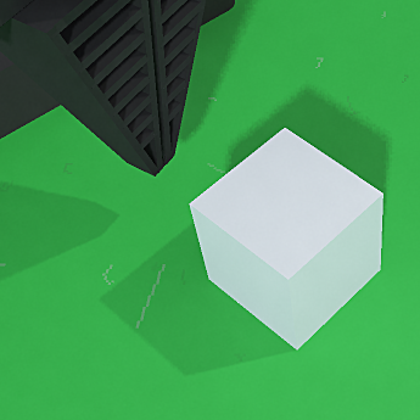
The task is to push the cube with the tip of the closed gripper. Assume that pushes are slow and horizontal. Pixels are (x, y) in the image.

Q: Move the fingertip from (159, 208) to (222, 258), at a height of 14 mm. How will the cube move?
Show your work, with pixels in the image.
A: In the image, it goes mostly right.
The center of mass is at (291, 238). Projected to the push's height, it's at (291, 244).
The push's line passes below the center of mass.
Pushing right, below the center of mass, turns it counterclockwise.
Answer: It slides, and turns counterclockwise by about 20° (seen from above).
